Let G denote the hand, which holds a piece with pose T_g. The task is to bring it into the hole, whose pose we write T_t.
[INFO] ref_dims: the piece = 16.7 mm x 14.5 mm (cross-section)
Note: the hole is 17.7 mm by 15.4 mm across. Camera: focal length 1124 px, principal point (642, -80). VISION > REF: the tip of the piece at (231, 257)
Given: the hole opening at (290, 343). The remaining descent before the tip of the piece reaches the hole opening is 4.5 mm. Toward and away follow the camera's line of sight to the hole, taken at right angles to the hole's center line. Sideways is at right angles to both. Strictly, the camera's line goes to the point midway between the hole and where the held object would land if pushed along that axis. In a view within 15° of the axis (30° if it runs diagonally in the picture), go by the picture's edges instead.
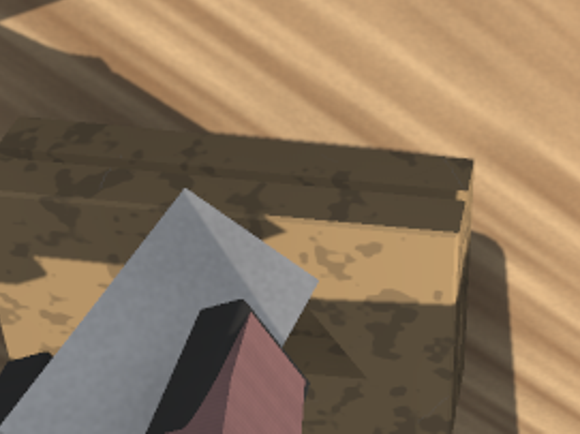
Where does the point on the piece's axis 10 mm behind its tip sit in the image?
(180, 333)

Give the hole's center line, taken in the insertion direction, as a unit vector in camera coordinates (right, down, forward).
[0.01, -0.50, 0.87]

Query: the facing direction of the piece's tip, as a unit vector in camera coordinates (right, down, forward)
[0.18, -0.47, 0.86]

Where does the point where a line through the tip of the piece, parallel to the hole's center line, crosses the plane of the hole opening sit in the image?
(245, 225)

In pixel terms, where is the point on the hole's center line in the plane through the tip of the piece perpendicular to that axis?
(279, 377)

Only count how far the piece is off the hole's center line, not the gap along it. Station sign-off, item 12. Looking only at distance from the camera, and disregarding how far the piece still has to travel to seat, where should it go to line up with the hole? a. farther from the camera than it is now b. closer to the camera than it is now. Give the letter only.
a

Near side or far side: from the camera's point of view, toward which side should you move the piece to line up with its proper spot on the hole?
Far side

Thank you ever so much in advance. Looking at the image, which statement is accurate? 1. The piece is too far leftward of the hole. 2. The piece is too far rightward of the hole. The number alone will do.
1

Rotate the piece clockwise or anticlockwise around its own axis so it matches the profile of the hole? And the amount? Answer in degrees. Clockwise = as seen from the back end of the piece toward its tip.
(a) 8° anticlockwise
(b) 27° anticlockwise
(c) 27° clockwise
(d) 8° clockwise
c

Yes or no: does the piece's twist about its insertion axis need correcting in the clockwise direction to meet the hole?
Yes
